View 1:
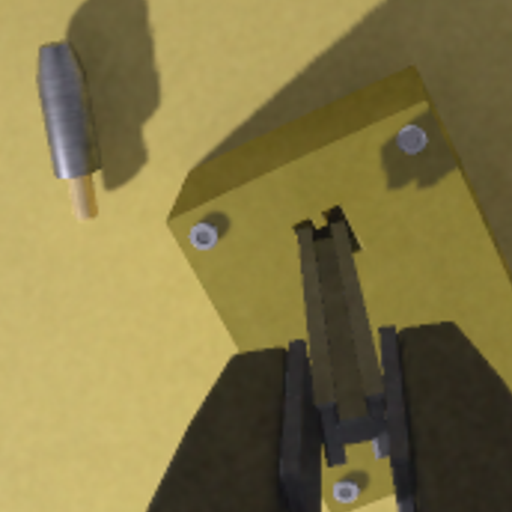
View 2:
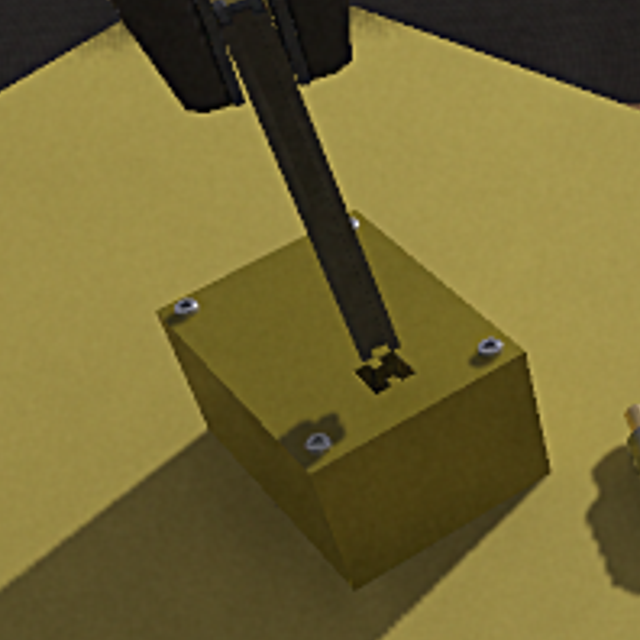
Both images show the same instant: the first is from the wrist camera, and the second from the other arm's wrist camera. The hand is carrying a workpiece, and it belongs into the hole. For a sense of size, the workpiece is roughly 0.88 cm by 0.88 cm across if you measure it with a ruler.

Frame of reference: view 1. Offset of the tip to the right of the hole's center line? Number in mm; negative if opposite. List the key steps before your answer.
Tip at [324, 247], hole at [327, 237]
Gap along the axis ≈ 8.4 mm
Pushed straight in, it lands at [325, 232]
Its miss has a component of 2.4 px left
Scale that way ≈ 5.31 px/mm
Offset = 2.4 / 5.31 = 0.5 mm
Final answer: -0.5
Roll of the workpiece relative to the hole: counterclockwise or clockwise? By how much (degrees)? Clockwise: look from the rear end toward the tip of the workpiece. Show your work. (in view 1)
Across its tip, its midline runs from [304, 251] to [345, 243]
Matched to the hole, that would run from [306, 256] to [343, 238]
So it's rolled about 16° clockwise
Final answer: Clockwise, 16°
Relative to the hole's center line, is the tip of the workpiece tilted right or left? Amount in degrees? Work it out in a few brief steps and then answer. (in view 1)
Tip at [324, 247]
50 mm back along its center line: [342, 348]
If it were straight, that would be at [318, 361]
The difference has a component of 22.7 px right
At about 6.96 px/mm, that's 22.7 / 6.96 = 3.3 mm
Its rear end leans asin(3.3 / 50) = 4° that way, so its tip points left
Final answer: Left, 4°
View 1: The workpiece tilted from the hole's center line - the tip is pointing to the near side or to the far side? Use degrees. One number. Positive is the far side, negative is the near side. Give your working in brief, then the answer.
Tip at [324, 247]
50 mm back along its center line: [342, 348]
If it were straight, that would be at [318, 361]
The difference has a component of 14.3 px to the near side
At about 6.32 px/mm, that's 14.3 / 6.32 = 2.3 mm
Its rear end leans asin(2.3 / 50) = 3° that way, so its tip points to the far side
Final answer: 3
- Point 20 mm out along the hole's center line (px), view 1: [326, 274]
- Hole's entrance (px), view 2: [384, 372]
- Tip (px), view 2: [377, 344]
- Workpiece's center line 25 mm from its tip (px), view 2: [338, 250]
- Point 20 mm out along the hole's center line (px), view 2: [360, 297]
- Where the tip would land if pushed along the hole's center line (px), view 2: [386, 374]
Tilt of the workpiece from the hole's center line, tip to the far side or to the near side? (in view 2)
Far side
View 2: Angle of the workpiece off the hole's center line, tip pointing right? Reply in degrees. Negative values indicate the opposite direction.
4
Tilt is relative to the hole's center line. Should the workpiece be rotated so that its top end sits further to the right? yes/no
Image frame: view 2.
yes
